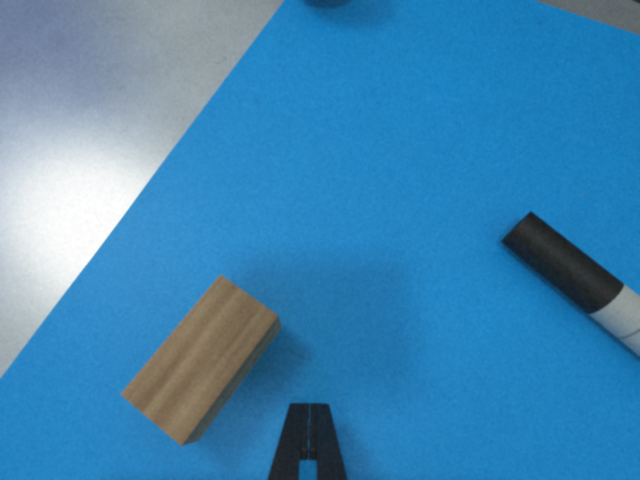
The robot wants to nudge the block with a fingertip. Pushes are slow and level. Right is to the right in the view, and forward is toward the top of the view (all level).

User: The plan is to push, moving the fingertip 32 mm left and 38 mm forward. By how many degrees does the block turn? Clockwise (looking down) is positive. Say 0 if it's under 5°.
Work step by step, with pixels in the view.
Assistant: The push goes from (309, 407) to (220, 290).
In the view, it goes mostly up.
The center of mass is at (209, 357).
The push's line passes right of the center of mass.
Pushing up, right of the center of mass, turns it counterclockwise.
Answer: -52

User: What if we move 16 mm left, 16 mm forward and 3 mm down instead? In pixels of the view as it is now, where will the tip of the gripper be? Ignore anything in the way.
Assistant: (262, 355)

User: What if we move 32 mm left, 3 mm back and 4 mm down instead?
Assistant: (212, 418)
